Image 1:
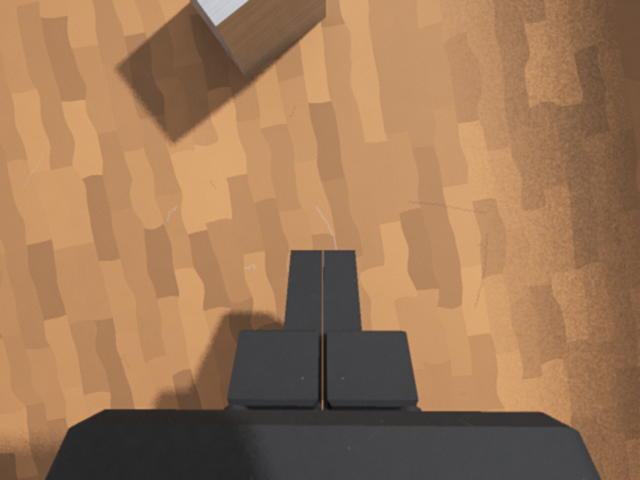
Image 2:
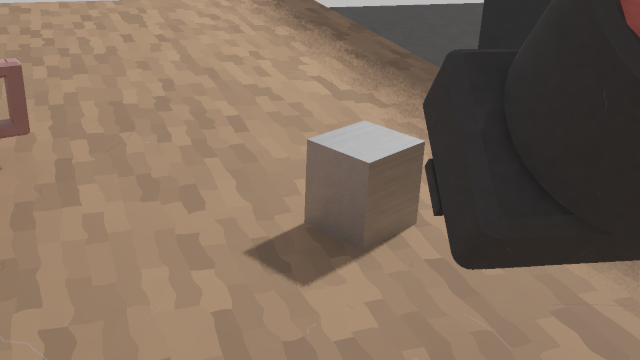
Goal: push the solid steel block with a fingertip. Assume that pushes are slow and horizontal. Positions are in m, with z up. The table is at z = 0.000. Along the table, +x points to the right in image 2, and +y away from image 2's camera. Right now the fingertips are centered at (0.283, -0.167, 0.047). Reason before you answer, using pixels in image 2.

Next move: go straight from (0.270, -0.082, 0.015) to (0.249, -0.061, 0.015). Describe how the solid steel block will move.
Center of mass: (363, 182)
Path: (433, 216) to (388, 197)
Looking along the push, its line passes 0.011 m right of the center of mass.
Pushing on the right turns it counterclockwise.
Answer: It slides, and turns counterclockwise by about 20° (seen from above).
